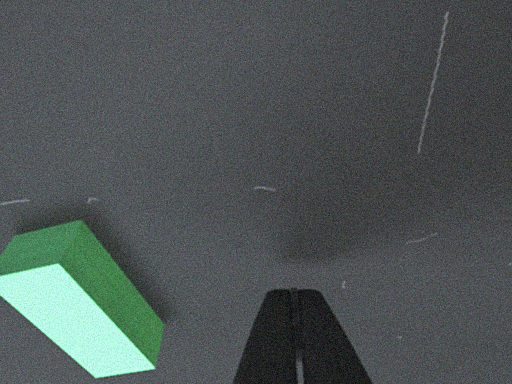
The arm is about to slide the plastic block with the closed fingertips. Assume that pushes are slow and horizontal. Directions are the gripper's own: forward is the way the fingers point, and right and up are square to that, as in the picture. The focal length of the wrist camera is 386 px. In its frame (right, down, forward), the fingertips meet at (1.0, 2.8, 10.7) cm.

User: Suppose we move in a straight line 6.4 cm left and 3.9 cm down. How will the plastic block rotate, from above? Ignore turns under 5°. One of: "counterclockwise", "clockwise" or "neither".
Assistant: clockwise
